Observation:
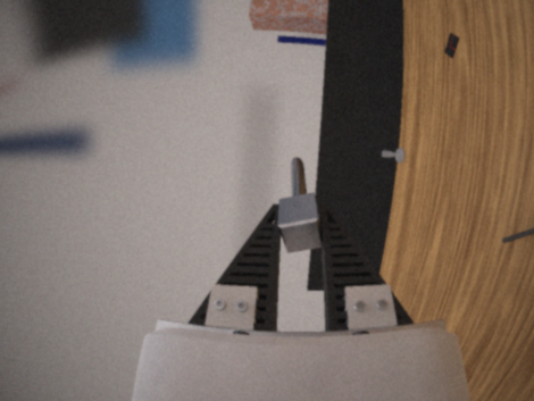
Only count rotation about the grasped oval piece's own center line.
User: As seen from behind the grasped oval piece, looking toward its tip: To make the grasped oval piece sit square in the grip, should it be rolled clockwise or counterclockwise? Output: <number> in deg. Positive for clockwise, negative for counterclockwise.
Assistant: +12
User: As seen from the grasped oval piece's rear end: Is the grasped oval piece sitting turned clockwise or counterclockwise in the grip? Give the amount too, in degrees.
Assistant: 12 deg counterclockwise
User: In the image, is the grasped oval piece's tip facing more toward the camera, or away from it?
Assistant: away
